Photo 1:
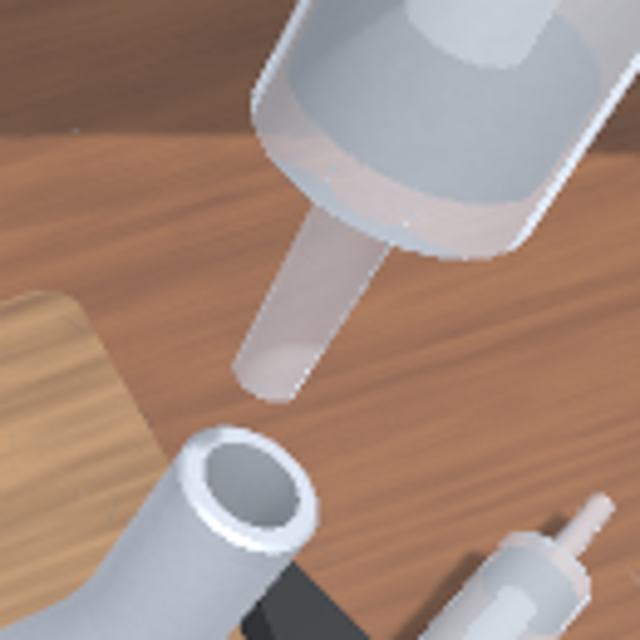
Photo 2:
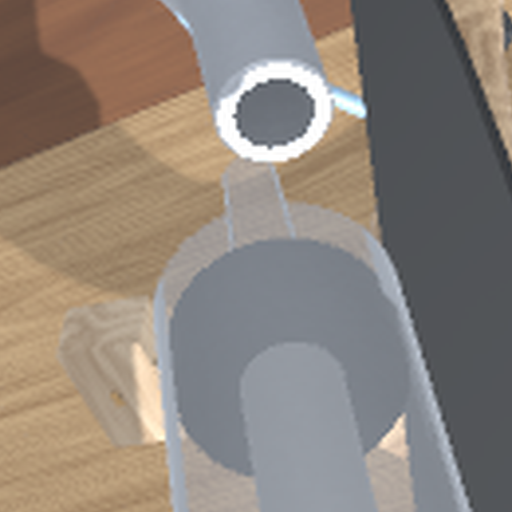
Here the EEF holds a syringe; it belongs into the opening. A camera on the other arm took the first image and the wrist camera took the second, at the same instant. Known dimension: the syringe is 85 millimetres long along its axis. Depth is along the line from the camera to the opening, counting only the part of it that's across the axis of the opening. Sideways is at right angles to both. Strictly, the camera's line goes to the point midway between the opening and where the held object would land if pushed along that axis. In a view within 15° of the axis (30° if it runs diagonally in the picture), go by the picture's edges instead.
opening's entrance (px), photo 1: (251, 484)
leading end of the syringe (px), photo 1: (265, 377)
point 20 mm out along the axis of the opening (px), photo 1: (395, 297)
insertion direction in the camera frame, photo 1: [-0.29, 0.67, 0.68]
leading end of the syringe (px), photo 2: (249, 177)
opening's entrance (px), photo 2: (274, 113)
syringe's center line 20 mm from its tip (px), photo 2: (278, 317)
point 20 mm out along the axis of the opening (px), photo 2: (318, 255)
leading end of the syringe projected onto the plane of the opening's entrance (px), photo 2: (232, 113)
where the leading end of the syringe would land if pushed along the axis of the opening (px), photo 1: (202, 462)
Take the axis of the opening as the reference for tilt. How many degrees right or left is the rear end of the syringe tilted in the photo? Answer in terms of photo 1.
5° left.
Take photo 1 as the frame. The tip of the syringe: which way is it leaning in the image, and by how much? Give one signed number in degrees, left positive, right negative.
-5°
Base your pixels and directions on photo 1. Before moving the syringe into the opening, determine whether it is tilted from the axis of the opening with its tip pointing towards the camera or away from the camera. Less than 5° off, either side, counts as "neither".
neither
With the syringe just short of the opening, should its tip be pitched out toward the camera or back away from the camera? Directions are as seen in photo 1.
Back away from the camera
